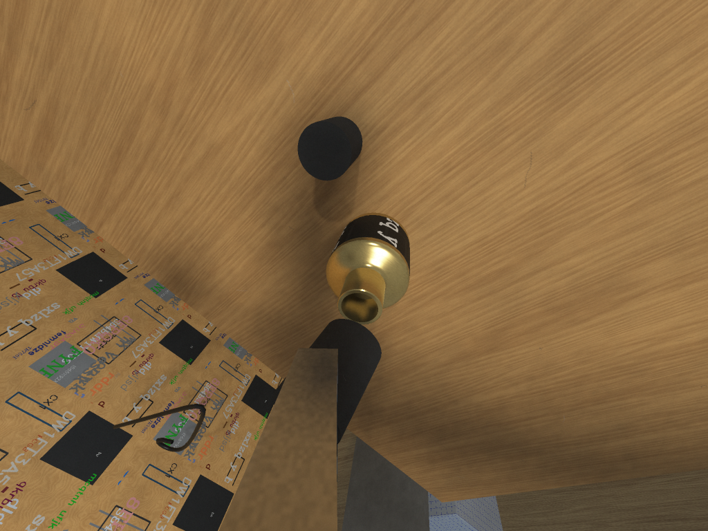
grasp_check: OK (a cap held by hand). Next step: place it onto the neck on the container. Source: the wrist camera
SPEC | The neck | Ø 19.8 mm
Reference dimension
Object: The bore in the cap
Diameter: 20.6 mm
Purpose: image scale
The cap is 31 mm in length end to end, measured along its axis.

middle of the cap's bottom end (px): (352, 343)
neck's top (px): (359, 308)
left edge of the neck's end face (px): (337, 302)
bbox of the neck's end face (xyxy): [337, 289, 382, 325]
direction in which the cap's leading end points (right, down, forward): [0.43, -0.47, 0.77]

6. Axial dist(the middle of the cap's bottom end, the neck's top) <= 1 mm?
no
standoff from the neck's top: 19.6 mm
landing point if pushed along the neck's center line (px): (360, 309)

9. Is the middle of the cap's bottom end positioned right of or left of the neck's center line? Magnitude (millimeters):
right, 0.6 mm

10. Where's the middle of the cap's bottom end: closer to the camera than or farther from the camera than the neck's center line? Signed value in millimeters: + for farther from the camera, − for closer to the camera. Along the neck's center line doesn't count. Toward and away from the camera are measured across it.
0.6
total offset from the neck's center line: 0.8 mm
